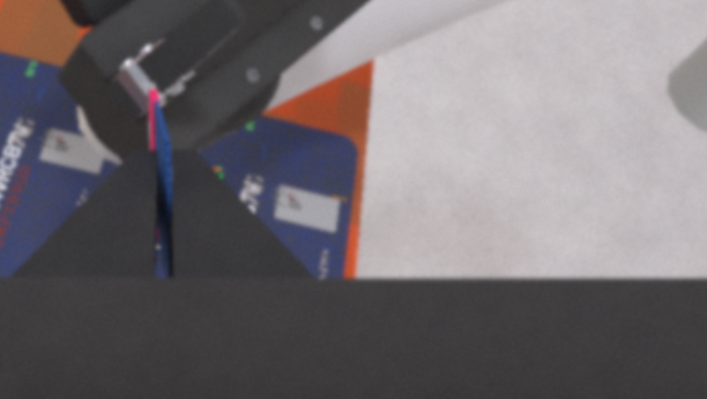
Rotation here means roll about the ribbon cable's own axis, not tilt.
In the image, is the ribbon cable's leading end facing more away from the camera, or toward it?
Away
